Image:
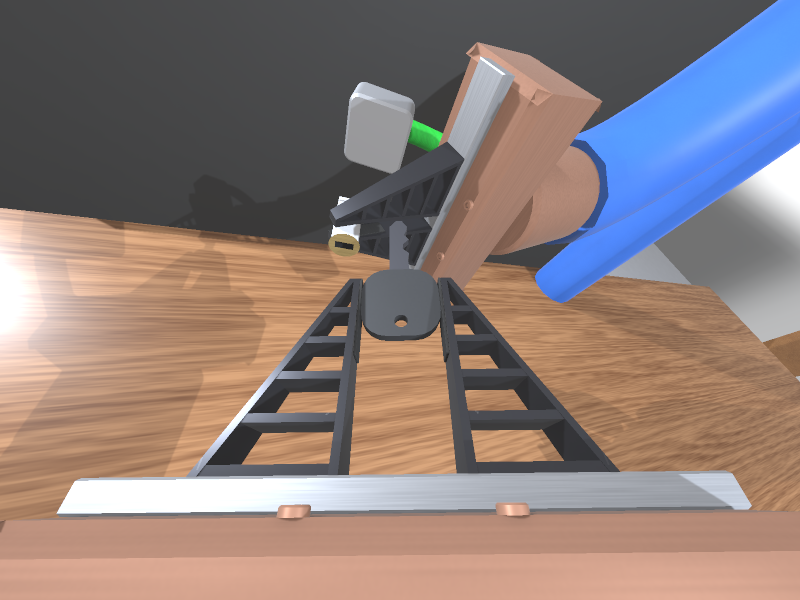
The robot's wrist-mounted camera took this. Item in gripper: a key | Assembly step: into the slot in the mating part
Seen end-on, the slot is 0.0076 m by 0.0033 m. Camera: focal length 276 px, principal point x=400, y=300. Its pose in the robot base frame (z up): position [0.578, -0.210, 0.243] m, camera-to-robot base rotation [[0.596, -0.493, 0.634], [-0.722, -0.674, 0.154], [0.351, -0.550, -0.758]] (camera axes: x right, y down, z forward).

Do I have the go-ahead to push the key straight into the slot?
No. Swing the key's back end 3° closer to the camera, pivoting on its tip. Roll it 16° clockwise, as seen from its back end. Move the key 21 mm left and 16 mm farther from the camera. Then push it straight in.
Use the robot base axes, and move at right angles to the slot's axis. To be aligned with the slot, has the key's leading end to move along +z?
no
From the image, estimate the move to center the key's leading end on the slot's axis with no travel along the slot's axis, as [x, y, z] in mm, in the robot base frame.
[-10.9, 13.0, -19.6]
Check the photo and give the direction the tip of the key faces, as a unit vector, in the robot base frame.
[0.74, 0.67, 0.06]
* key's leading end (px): x=398, y=223
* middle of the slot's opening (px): x=344, y=245
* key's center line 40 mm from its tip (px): x=400, y=316
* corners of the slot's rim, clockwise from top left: x=335, y=240, x=353, y=244, x=352, y=250, x=334, y=246
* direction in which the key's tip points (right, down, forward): [-0.02, -0.85, 0.53]
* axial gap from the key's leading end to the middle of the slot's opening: 2 mm
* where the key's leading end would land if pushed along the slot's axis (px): x=398, y=220
